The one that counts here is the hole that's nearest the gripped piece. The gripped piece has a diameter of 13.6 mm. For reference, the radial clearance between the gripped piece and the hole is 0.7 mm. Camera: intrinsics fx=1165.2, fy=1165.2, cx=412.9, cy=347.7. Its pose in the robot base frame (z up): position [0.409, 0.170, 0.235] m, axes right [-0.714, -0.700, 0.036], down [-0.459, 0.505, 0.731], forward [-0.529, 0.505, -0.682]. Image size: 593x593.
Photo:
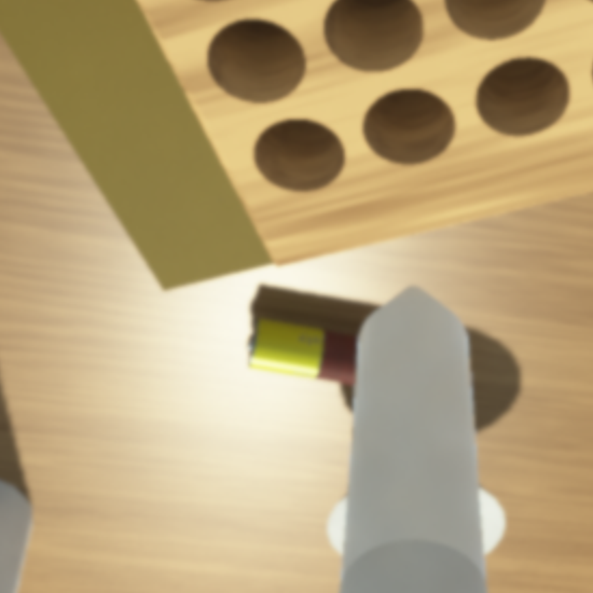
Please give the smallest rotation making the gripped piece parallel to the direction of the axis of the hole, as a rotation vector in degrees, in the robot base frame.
[-9, -12, 0]
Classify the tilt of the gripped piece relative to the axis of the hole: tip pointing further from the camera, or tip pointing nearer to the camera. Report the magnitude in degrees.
further, 15°
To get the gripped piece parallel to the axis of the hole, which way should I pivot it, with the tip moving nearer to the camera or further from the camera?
nearer
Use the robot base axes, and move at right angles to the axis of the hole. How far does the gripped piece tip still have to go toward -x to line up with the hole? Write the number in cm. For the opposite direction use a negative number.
0.4
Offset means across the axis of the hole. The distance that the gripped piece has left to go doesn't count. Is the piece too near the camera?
Yes
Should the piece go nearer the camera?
No
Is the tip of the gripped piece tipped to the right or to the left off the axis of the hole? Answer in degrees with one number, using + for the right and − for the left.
1
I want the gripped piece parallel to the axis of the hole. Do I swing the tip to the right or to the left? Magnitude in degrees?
left, 1°
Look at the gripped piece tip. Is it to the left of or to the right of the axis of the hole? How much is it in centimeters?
left, 0.1 cm
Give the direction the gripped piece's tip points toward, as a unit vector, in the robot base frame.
[-0.20, 0.16, -0.97]
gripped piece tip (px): (413, 296)
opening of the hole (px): (409, 127)
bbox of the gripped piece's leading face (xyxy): [400, 285, 426, 307]
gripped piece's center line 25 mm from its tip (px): (413, 405)
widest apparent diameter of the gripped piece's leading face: 26 px
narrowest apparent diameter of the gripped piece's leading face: 22 px
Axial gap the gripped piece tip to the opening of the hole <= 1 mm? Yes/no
no
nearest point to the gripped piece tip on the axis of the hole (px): (419, 320)
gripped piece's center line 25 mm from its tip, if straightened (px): (420, 446)
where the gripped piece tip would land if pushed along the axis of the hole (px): (403, 103)
